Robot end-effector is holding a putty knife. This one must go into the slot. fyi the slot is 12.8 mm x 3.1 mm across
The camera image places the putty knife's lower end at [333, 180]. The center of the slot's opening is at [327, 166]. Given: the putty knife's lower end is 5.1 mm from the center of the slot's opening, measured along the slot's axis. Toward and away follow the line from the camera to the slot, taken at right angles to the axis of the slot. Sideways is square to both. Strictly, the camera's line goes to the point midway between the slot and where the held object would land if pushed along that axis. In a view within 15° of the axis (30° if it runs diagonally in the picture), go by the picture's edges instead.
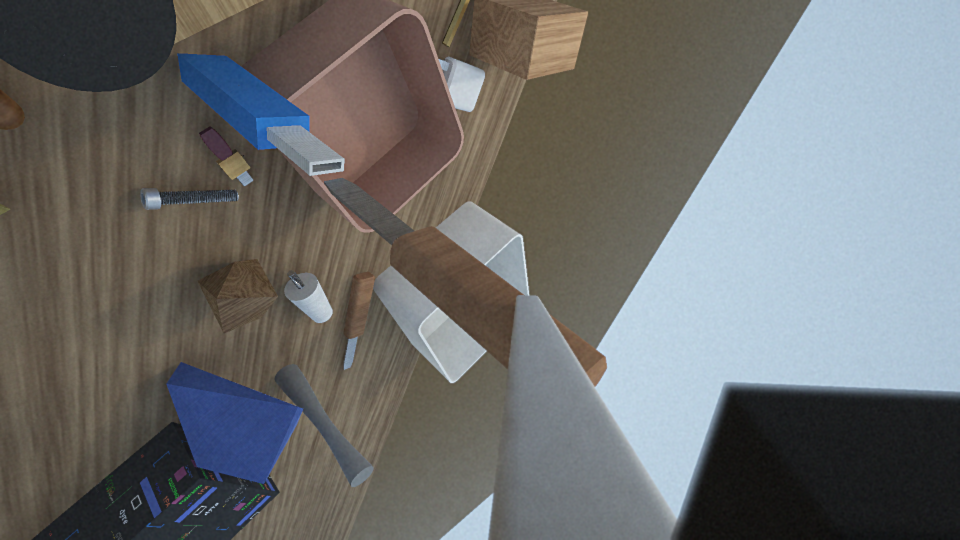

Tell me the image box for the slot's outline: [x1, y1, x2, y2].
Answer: [312, 161, 341, 172]
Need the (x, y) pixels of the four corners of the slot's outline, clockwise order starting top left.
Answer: [312, 165], [341, 161], [341, 168], [312, 172]
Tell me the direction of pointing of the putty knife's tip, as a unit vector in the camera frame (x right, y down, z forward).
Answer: [-0.70, -0.54, 0.48]
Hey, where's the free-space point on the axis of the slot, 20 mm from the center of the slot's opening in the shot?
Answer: [354, 188]
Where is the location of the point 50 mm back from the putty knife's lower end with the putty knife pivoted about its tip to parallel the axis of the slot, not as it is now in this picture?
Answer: [408, 242]
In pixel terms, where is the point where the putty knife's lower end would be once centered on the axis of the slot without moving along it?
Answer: [333, 172]
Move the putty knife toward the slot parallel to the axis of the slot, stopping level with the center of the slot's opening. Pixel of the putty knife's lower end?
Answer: [326, 174]
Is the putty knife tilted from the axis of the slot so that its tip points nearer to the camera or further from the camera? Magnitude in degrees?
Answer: 0 degrees
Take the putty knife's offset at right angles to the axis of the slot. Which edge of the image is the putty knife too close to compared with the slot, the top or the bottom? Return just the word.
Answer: bottom
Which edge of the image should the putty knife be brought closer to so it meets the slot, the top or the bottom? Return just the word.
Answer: top
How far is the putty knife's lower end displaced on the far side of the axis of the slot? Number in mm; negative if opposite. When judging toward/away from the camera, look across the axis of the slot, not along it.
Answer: 2
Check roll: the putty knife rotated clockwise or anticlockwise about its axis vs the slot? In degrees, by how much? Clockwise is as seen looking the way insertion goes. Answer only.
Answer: Anticlockwise, 2 degrees
